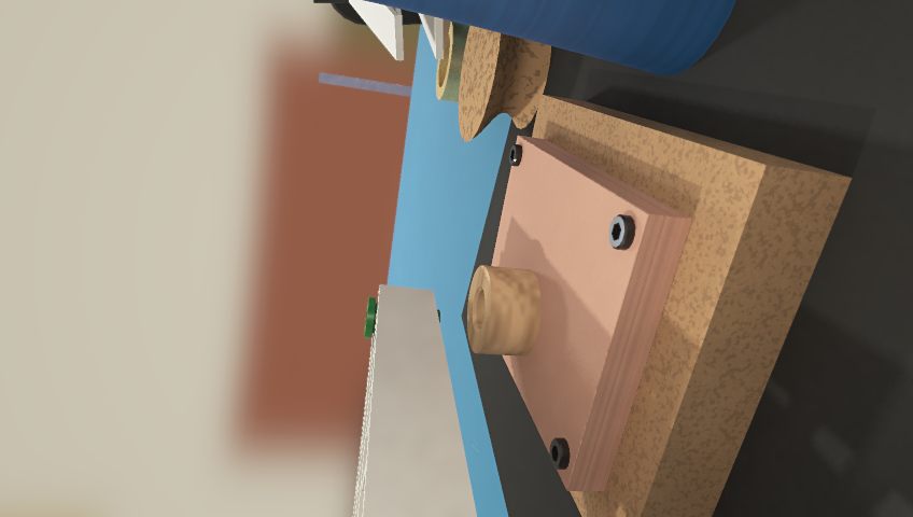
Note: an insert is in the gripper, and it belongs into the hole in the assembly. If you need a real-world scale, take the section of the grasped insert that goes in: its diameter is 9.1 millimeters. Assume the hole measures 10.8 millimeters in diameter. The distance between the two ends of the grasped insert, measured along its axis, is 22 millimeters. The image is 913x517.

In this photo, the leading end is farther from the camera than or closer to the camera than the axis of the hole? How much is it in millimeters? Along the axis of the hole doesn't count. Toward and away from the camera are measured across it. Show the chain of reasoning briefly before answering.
Leading end at (437, 324), hole at (478, 309)
Gap along the axis ≈ 6.8 mm
Pushed straight in, it lands at (458, 326)
Its miss has a component of 18.2 px farther from the camera
Scale that way ≈ 0.86 px/mm
Offset = 18.2 / 0.86 = 21.2 mm
So: 21.2 mm farther

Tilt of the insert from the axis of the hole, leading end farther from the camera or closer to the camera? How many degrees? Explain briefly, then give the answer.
If it were straight, the insert would be seen about 78° from end-on
It's seen about 81° from end-on
Its back end leans 81 - 78 = 3° farther from the camera, so its leading end points closer to the camera
So: 3° closer
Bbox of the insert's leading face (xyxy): [434, 309, 440, 339]
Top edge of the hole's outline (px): (479, 289)
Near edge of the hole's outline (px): (483, 309)
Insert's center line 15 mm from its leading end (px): (388, 319)
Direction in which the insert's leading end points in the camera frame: [0.98, 0.12, 0.18]
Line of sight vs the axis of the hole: 74°
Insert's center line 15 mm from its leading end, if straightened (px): (388, 321)
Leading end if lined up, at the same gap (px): (454, 307)
